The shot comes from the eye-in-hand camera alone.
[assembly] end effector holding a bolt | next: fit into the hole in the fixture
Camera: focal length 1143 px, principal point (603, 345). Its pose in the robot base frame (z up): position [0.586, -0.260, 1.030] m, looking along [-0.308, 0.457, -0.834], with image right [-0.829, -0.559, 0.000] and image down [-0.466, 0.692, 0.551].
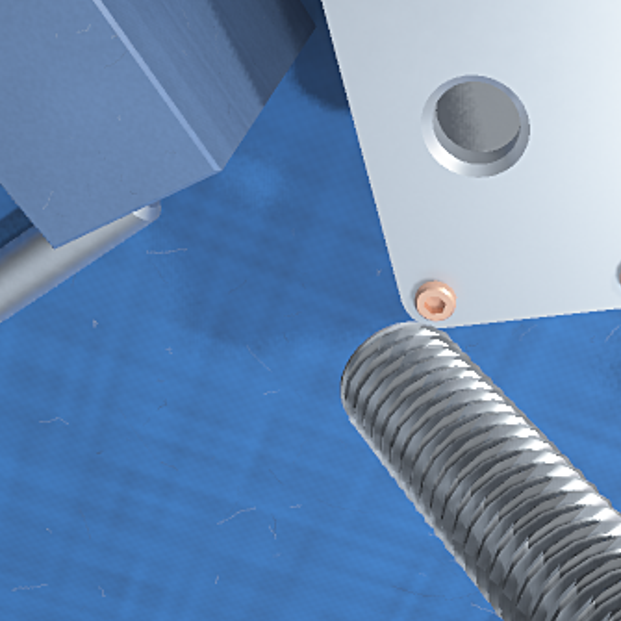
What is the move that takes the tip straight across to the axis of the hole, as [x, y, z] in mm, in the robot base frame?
[-2.7, 2.7, 0.0]
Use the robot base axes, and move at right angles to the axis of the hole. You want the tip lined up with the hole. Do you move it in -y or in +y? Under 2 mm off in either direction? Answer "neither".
+y
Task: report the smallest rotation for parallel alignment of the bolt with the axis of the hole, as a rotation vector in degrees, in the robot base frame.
[-18, 27, 0]
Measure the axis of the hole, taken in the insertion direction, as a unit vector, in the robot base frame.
[0.00, 0.00, -1.00]
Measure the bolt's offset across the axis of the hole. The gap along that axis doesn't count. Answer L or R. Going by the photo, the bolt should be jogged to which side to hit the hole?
R
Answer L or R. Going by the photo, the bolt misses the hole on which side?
L
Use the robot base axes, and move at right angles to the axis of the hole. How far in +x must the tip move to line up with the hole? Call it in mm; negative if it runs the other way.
-3
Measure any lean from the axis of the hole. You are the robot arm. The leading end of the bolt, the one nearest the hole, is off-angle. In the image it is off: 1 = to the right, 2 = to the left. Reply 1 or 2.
2
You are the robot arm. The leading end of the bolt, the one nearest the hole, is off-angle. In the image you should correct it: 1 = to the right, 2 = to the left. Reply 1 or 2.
1
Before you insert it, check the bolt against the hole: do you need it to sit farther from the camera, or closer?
Farther
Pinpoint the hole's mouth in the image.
(475, 127)
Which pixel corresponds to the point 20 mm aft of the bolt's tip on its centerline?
(501, 495)
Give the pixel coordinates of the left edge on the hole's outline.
(432, 115)
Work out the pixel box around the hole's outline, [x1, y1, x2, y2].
[431, 85, 519, 168]
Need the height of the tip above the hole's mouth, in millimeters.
67
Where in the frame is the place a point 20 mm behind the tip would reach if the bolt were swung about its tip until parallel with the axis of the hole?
(358, 522)
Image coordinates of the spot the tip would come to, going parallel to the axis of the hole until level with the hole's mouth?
(468, 103)
